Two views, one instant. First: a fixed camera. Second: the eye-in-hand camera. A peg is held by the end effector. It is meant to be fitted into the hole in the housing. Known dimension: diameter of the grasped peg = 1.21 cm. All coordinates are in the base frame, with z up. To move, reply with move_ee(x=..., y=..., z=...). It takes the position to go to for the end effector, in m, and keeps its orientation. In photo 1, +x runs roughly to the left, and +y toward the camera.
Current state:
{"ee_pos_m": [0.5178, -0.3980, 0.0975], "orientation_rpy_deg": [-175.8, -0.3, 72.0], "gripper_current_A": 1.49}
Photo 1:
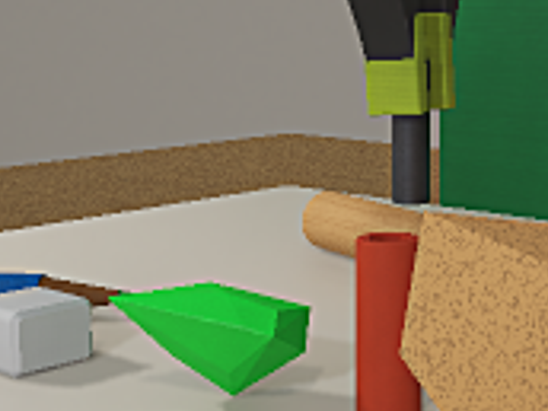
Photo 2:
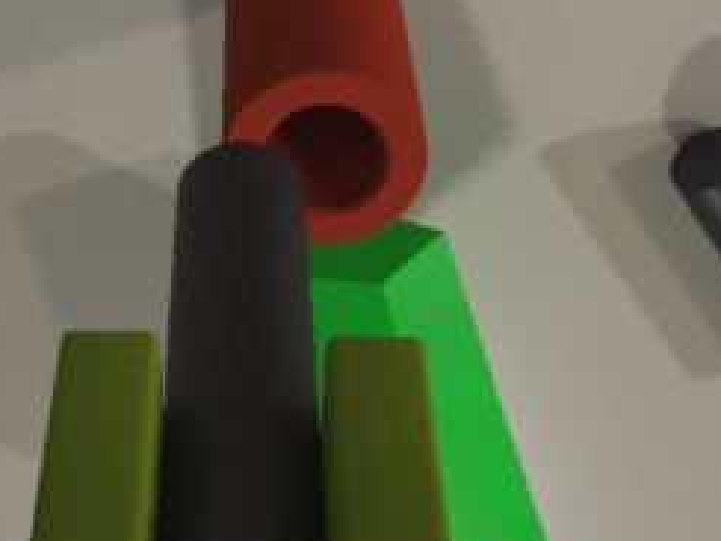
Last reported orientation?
[-175.8, -0.3, 72.0]
